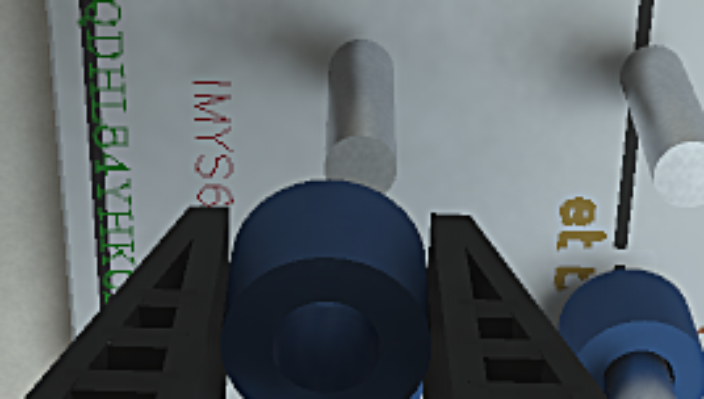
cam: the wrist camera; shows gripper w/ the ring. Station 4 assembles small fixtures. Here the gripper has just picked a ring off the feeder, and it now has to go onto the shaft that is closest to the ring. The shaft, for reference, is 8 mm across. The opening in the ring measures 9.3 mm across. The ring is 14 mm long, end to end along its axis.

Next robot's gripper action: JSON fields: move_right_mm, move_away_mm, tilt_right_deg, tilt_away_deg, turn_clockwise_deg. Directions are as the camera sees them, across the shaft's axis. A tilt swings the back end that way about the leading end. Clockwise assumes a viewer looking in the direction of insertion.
{"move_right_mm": 2.9, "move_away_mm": 5.0, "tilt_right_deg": 0, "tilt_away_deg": -2, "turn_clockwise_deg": 0}
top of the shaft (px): (360, 169)
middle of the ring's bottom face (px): (328, 264)
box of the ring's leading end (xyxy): [231, 178, 425, 344]
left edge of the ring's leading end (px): (231, 261)
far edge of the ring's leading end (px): (327, 345)
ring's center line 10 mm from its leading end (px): (326, 323)
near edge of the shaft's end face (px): (361, 135)
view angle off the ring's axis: 31°
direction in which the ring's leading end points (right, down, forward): [-0.01, -0.54, 0.84]
